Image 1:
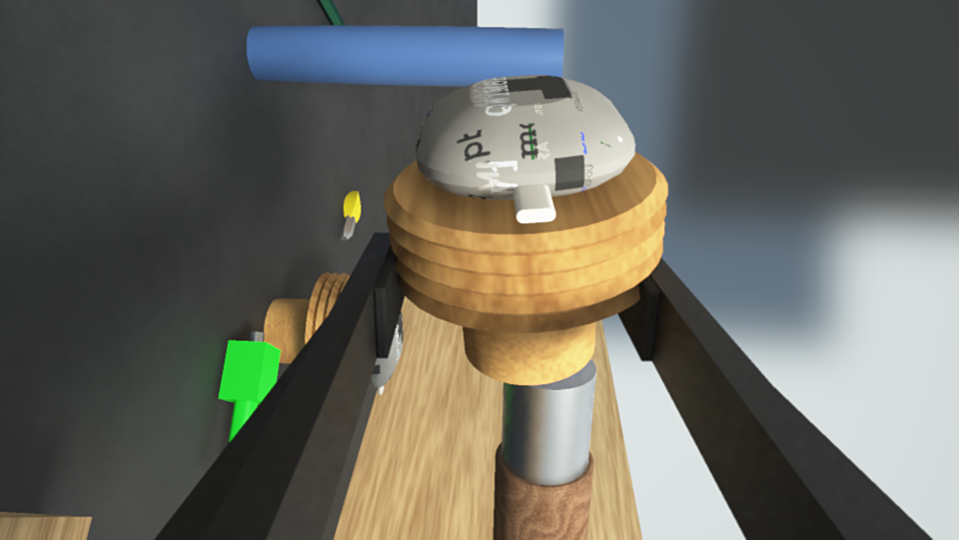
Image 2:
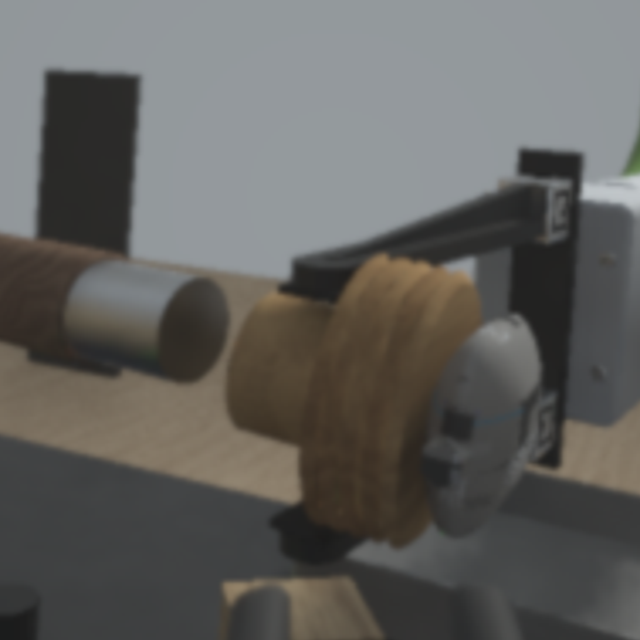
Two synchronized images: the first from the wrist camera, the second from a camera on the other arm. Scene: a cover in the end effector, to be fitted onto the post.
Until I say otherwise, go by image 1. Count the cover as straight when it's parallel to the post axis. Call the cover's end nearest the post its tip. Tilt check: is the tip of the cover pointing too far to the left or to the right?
right

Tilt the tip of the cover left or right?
Left
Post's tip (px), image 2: (194, 330)
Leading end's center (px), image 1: (529, 342)
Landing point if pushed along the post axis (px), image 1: (527, 383)

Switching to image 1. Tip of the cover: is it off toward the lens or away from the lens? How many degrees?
Away from the lens, 10°

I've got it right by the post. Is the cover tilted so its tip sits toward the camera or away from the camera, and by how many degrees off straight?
Tip away from the camera, 10°
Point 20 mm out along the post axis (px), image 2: (270, 348)
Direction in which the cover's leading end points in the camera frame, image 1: [0.07, 0.86, 0.50]
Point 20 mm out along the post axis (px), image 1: (554, 290)
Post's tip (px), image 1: (549, 365)
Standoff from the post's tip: 10.8 mm

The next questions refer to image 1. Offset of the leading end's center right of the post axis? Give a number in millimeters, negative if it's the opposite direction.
-5.2

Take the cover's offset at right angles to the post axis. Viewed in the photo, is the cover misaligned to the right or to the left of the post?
Left

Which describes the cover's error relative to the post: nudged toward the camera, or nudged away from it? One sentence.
It's nudged toward the camera.

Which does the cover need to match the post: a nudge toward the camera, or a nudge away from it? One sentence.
It needs a nudge away from the camera.
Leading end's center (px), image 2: (260, 361)
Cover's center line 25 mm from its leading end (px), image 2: (368, 390)
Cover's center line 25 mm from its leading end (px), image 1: (525, 246)
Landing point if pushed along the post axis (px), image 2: (221, 351)
